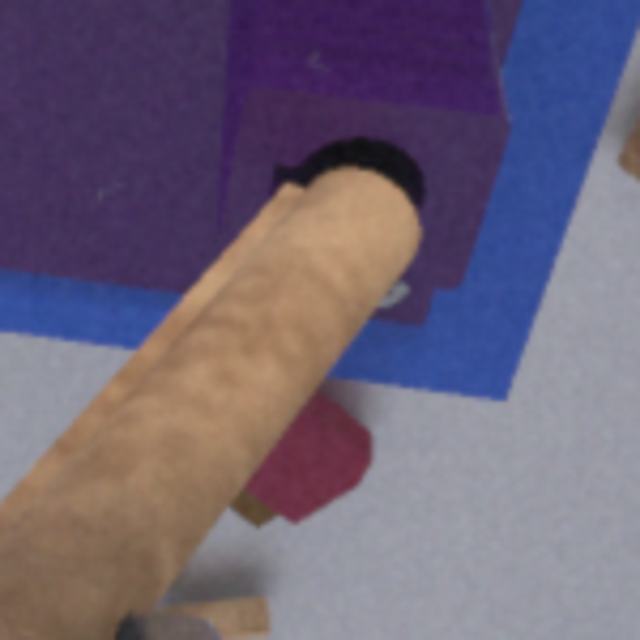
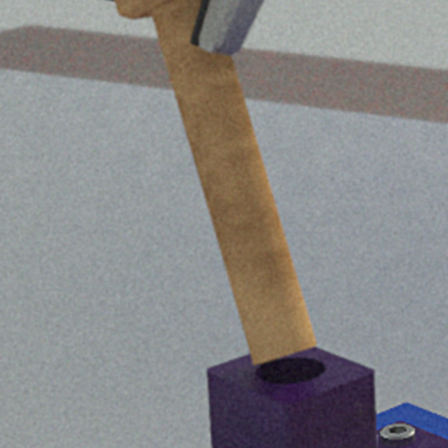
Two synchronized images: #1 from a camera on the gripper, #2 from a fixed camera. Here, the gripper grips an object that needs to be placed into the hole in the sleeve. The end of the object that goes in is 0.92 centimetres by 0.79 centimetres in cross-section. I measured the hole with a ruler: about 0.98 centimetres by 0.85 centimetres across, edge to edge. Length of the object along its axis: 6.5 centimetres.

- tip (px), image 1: (359, 224)
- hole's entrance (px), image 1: (357, 192)
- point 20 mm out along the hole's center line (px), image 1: (368, 399)
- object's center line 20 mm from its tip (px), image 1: (223, 392)
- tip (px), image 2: (285, 354)
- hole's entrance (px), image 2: (290, 370)
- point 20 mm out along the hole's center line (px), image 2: (283, 214)
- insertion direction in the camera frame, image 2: [-0.01, 0.97, 0.25]
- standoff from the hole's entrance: 2.3 mm
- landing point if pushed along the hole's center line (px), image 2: (286, 372)
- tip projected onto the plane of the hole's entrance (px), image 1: (358, 202)

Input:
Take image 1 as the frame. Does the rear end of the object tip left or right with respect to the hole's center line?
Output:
left

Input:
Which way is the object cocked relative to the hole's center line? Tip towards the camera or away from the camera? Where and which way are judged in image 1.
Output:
away

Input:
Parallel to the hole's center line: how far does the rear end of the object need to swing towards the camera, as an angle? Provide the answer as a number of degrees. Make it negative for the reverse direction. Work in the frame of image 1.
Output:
-7.3

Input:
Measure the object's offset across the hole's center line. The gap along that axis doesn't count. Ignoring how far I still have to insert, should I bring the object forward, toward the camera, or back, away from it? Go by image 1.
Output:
I should bring it forward.

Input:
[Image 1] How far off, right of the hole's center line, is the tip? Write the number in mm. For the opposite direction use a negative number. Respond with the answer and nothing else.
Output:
0.0

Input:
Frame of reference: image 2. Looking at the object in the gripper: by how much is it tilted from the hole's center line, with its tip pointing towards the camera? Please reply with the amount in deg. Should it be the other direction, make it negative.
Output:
+20.4

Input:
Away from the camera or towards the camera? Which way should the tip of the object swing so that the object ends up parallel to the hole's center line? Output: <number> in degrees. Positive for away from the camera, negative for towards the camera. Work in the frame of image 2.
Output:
+20.4

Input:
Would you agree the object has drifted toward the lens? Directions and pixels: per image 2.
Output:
Yes

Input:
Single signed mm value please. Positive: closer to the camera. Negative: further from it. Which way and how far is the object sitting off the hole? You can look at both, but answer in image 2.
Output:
0.7
